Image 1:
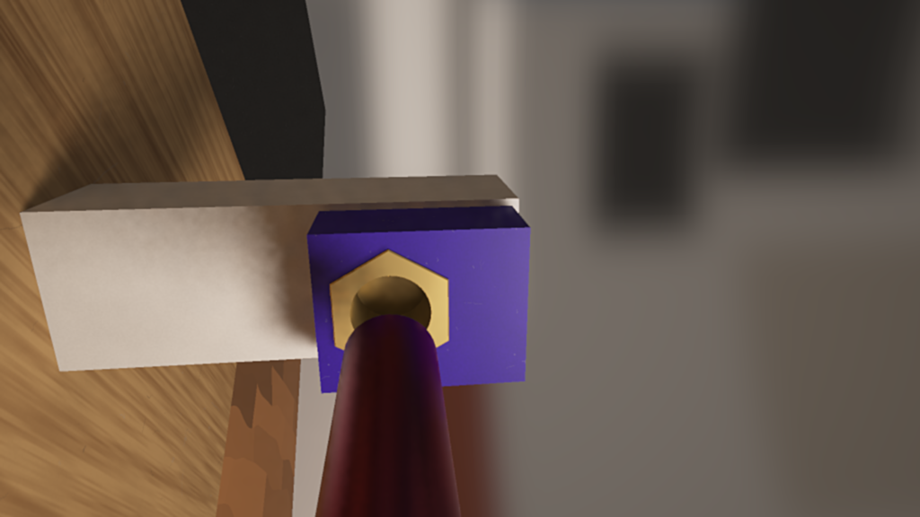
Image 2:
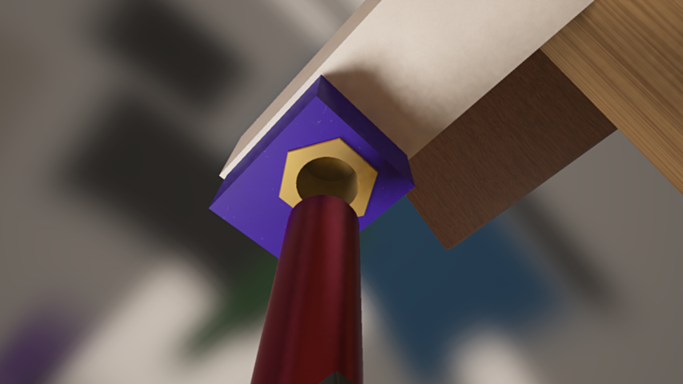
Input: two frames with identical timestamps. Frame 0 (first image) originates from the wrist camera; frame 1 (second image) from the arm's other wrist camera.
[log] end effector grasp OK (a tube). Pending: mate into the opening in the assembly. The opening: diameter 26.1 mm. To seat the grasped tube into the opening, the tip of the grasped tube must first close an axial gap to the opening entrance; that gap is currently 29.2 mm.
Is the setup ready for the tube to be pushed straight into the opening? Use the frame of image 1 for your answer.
Yes. It's lined up and straight, so guide it straight in.
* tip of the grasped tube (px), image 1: (390, 356)
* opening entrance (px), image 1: (391, 313)
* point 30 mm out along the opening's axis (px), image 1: (390, 358)
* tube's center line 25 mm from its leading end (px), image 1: (389, 407)
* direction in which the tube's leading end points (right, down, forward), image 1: [-0.11, -0.32, 0.94]
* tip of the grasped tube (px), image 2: (323, 225)
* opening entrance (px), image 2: (327, 185)
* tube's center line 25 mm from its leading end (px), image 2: (318, 272)
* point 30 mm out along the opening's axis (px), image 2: (323, 226)
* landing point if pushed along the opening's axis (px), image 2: (327, 185)
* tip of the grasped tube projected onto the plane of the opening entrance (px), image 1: (391, 313)
